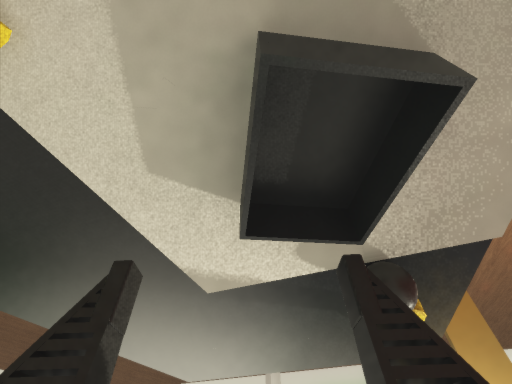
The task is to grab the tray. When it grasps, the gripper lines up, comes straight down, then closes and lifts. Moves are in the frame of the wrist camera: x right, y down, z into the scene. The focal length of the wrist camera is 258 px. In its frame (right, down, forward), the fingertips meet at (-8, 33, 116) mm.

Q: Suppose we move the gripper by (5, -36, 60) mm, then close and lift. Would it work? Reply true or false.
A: true

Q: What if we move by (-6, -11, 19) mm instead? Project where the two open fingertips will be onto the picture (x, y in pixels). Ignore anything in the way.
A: (143, 236) and (315, 232)
